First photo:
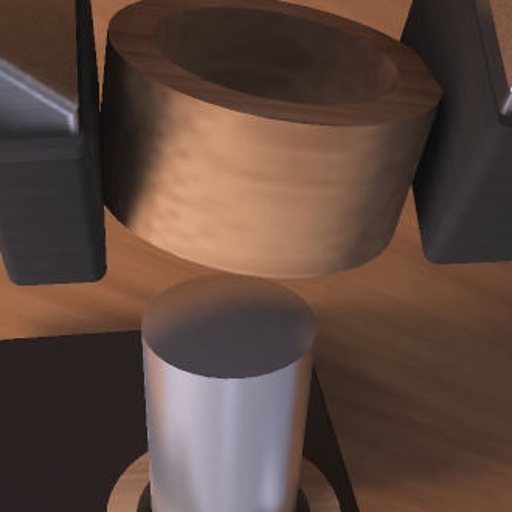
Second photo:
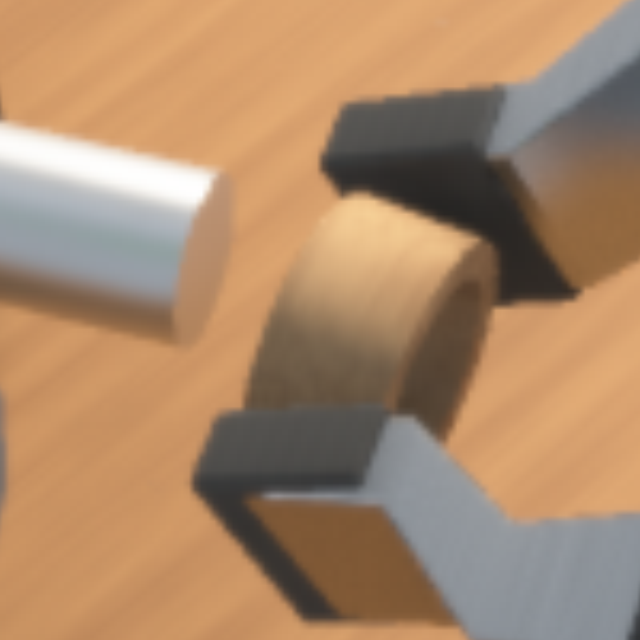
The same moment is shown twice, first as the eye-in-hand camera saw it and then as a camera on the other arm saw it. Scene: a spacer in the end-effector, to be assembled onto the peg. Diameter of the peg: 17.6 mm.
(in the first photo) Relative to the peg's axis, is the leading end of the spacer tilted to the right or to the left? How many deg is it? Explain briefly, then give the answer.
Leading end at (245, 196)
10 mm back along its center line: (267, 92)
If it were straight, that would be at (249, 92)
The difference has a component of 17.8 px to the right
At about 11.38 px/mm, that's 17.8 / 11.38 = 1.6 mm
Its tail end leans asin(1.6 / 10) = 9° that way, so its leading end points to the left
=> Left, 9°
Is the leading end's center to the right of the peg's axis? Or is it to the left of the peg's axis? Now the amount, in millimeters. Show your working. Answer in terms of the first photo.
Leading end at (245, 196), peg at (228, 322)
Gap along the axis ≈ 10.9 mm
Pushed straight on, it lands at (241, 292)
Its miss has a component of 11.9 px to the right
Scale that way ≈ 9.75 px/mm
Offset = 11.9 / 9.75 = 1.2 mm
=> Right, 1.2 mm
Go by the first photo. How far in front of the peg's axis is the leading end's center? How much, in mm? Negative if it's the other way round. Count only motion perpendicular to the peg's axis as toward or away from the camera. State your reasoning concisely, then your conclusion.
The first photo: leading end at (245, 196), peg at (228, 322)
The second photo: leading end at (309, 333), peg at (205, 261)
Let g be the gap along the axis, d the offset away from the first photo's camera, and s the offset to the right in the first photo
s ≈ 1.2 mm
In the first photo it looks 12.0 mm out along the axis: 0.81 g + 0.59 d = 12.0
In the second photo it looks 4.5 mm across the axis (down is positive): 0.66 d + 0.75 s = 4.5
Solving: g = 10.8 mm, d = 5.5 mm
=> -5.5
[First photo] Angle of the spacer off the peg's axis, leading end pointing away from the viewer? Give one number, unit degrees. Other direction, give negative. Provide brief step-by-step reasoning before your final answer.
Leading end at (245, 196)
10 mm back along its center line: (267, 92)
If it were straight, that would be at (249, 92)
The difference has a component of 1.5 px away from the viewer
At about 4.71 px/mm, that's 1.5 / 4.71 = 0.3 mm
Its tail end leans asin(0.3 / 10) = 2° that way, so its leading end points toward the viewer
=> -2
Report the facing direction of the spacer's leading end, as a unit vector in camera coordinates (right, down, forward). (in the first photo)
[-0.14, 0.71, 0.69]
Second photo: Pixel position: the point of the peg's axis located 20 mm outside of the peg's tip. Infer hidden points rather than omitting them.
(402, 307)
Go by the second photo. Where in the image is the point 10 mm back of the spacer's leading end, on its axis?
(401, 369)
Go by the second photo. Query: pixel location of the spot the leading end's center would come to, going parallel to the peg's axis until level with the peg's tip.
(203, 308)
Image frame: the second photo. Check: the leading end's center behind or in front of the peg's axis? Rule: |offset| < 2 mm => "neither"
Behind
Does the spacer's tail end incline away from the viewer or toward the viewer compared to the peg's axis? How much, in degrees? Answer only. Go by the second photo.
Toward, 5°
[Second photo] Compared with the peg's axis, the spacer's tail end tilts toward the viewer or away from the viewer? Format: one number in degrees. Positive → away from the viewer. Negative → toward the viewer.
-5
